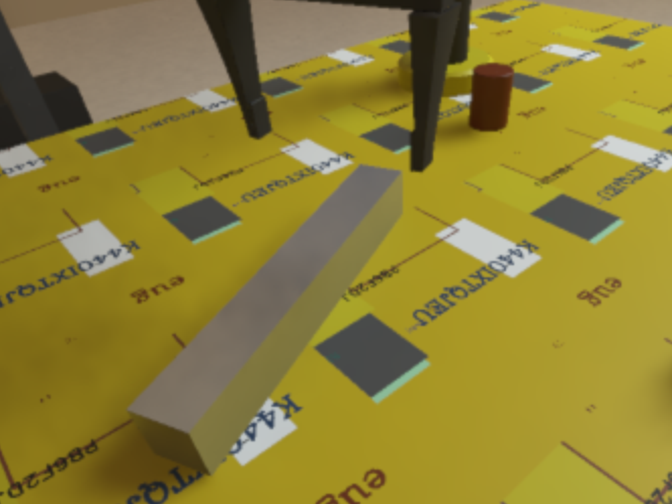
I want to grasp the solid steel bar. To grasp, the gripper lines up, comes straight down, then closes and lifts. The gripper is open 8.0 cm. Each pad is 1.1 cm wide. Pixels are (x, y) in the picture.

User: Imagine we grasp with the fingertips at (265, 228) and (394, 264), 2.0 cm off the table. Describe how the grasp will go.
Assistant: It swings in the fingers, since they grip too far from its center of mass.
